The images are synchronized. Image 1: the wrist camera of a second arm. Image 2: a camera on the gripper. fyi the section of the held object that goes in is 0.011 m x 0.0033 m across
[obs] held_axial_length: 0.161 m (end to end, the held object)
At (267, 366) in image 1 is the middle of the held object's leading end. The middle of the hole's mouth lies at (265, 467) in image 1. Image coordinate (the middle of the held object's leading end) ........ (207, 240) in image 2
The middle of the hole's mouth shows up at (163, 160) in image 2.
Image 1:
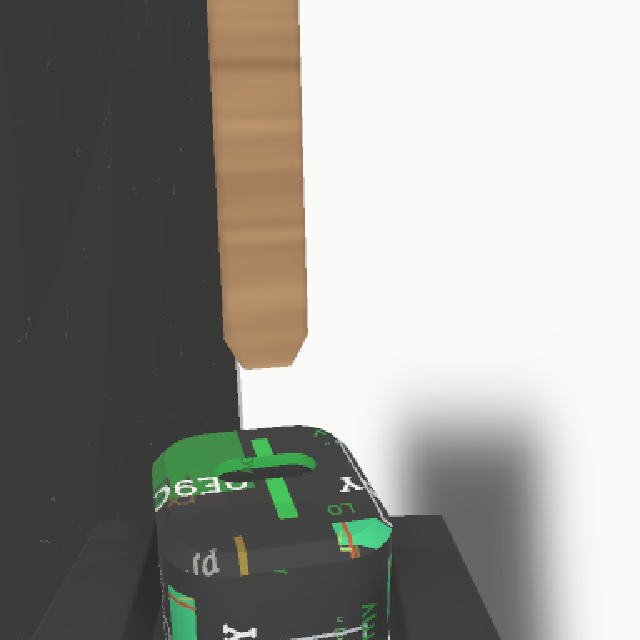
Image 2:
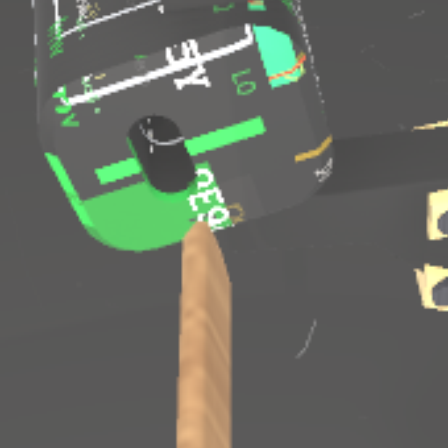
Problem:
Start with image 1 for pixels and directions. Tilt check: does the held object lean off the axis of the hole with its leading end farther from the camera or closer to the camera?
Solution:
closer
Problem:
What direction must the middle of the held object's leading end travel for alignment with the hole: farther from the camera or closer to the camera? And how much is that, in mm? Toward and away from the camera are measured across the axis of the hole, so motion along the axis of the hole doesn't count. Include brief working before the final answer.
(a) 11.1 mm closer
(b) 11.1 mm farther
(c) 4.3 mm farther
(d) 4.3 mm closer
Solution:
Image 1: leading end at (267, 366), hole at (265, 467)
Image 2: leading end at (207, 240), hole at (163, 160)
Let g be the gap along the axis, d the offset away from image 1's camera, and s the offset to the right in image 1
s ≈ 0.7 mm
In image 1 it looks 13.0 mm out along the axis: 0.88 g + 0.48 d = 13.0
In image 2 it looks 4.2 mm across the axis (right is positive): -1.0 d - 0.08 s = 4.2
Solving: g = 17.1 mm, d = -4.3 mm
So: c
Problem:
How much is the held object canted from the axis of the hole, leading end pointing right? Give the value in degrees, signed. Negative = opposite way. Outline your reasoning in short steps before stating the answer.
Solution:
Leading end at (267, 366)
30 mm back along its center line: (258, 128)
If it were straight, that would be at (261, 128)
The difference has a component of 3.6 px left
At about 8.36 px/mm, that's 3.6 / 8.36 = 0.4 mm
Its rear end leans asin(0.4 / 30) = 1° that way, so its leading end points right
So: 1
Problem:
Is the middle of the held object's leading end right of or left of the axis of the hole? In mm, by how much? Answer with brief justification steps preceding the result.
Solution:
Leading end at (267, 366), hole at (265, 467)
Gap along the axis ≈ 17.1 mm
Pushed straight in, it lands at (270, 482)
Its miss has a component of 4.7 px right
Scale that way ≈ 7.17 px/mm
Offset = 4.7 / 7.17 = 0.7 mm
So: 0.7 mm right
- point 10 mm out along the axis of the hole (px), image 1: (263, 402)
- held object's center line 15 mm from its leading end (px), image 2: (206, 331)
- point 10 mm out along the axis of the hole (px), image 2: (169, 211)
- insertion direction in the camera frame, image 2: [-0.11, -0.82, 0.56]
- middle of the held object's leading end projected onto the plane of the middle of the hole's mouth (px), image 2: (195, 150)
